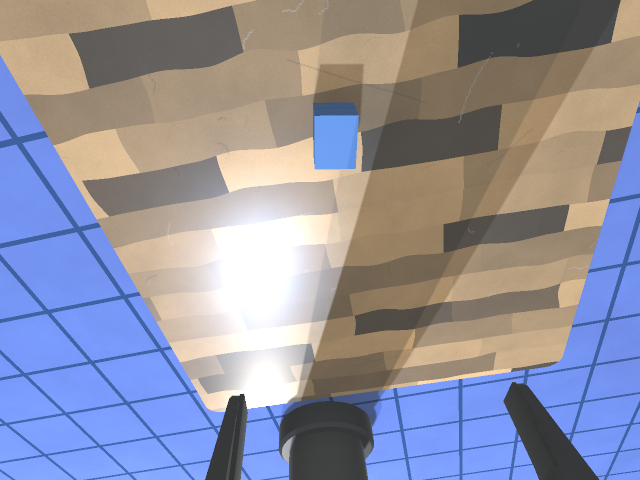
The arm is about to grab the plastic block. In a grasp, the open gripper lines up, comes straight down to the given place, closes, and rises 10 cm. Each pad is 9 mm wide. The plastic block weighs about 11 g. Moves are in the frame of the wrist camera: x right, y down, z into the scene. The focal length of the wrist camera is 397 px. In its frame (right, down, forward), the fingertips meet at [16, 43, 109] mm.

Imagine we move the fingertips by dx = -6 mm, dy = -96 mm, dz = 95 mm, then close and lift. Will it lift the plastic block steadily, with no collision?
Yes.
